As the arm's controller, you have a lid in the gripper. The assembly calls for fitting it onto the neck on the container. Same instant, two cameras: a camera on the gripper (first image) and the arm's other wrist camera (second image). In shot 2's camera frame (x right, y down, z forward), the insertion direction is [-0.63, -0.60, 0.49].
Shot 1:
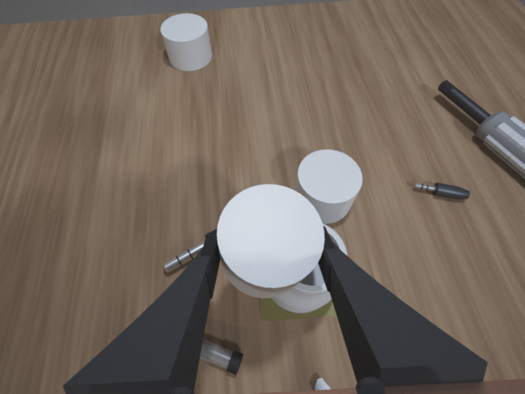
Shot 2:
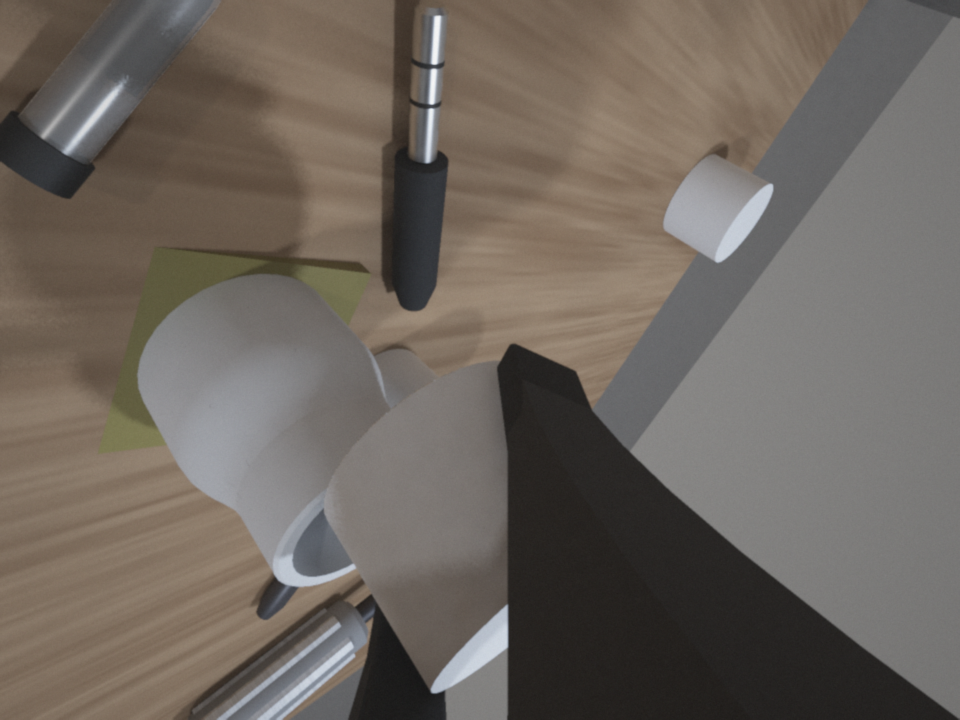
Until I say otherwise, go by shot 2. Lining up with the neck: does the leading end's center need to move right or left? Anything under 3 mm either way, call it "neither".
Left
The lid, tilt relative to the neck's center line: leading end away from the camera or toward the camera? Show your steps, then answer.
If it were straight, the lid would be seen about 64° from end-on
It's seen about 66° from end-on
Its back end leans 66 - 64 = 2° away from the camera, so its leading end points toward the camera
Final answer: Toward
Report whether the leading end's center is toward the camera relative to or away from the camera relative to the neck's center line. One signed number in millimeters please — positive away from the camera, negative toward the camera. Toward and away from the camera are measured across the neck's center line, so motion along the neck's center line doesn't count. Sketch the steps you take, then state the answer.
Shot 2: leading end at [432, 448], neck at [363, 521]
Shot 1: leading end at [264, 252], neck at [311, 254]
Let g be the gap along the axis, d the offset away from shot 2's camera, and s the offset to the right in shot 2
s ≈ 16.6 mm
In shot 2 it looks -2.6 mm out along the axis: 0.91 g + 0.42 d - 0.04 s = -2.6
In shot 1 it looks -10.0 mm out along the axis: 0.28 g + 0.95 d + 0.1 s = -10.0
Solving: g = 4.1 mm, d = -13.5 mm
Final answer: -13.5
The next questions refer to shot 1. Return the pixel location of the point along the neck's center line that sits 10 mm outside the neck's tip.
[314, 249]
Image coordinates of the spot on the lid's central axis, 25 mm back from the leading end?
[270, 235]
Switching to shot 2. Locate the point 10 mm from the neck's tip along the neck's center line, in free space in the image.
[394, 564]
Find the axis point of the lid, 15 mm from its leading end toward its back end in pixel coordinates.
[487, 520]
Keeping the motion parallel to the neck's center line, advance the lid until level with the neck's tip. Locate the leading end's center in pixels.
[418, 432]
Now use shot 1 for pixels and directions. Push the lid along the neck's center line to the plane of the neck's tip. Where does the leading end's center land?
[264, 254]
